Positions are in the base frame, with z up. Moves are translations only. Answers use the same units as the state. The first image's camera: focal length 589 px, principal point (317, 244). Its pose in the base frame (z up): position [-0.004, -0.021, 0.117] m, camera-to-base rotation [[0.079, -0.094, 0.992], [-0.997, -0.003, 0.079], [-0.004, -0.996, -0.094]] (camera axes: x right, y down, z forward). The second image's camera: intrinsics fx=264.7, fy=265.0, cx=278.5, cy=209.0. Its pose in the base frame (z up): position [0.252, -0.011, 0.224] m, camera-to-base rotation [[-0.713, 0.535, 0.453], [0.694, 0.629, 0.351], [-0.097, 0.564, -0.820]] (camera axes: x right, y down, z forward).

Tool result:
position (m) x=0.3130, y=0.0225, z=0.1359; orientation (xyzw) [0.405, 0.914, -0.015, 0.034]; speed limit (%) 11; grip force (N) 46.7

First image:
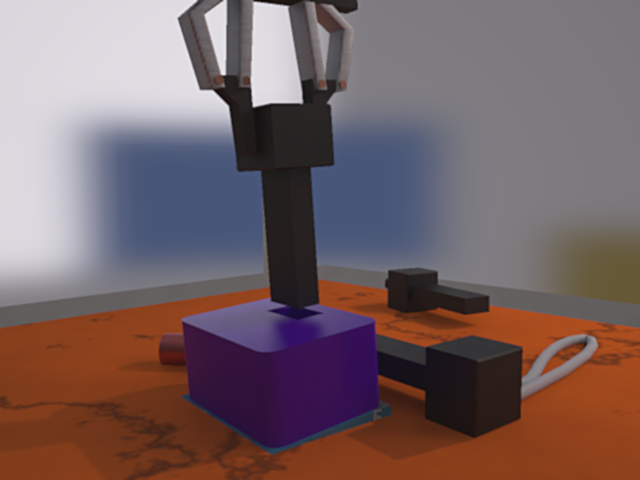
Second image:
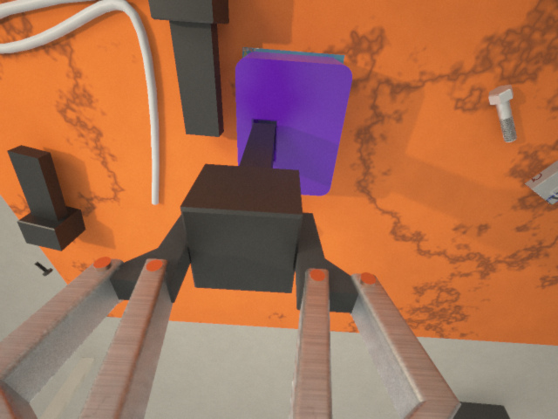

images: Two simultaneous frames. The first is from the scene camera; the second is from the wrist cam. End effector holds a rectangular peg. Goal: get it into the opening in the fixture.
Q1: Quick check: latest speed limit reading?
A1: 11%
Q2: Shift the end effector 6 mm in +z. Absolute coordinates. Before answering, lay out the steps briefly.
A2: Now at x=0.3130, y=0.0225, z=0.1359
Move by x=0.0000, y=0.0000, z=0.0060
x: 0.3130 + 0.0000 = 0.3130
y: 0.0225 + 0.0000 = 0.0225
z: 0.1359 + 0.0060 = 0.1419
Final answer: x=0.3130, y=0.0225, z=0.1419
